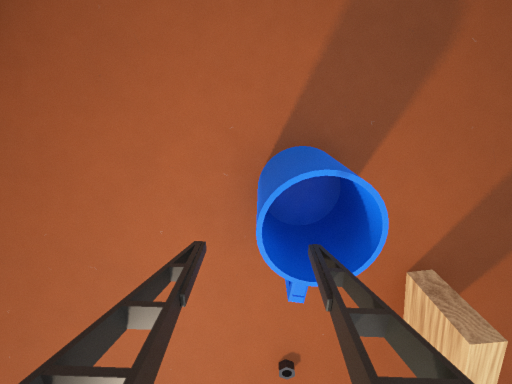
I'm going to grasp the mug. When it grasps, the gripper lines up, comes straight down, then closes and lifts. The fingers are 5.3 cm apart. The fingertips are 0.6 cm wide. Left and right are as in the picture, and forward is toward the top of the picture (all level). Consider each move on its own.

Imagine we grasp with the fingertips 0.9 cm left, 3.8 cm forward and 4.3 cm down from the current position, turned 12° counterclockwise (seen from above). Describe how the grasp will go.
The fingers miss it, and close on air.

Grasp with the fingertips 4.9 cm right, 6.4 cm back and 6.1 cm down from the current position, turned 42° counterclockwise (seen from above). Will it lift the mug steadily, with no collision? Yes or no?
No

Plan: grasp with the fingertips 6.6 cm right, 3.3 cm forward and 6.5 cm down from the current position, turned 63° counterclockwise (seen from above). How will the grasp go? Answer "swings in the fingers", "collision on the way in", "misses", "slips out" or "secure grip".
secure grip
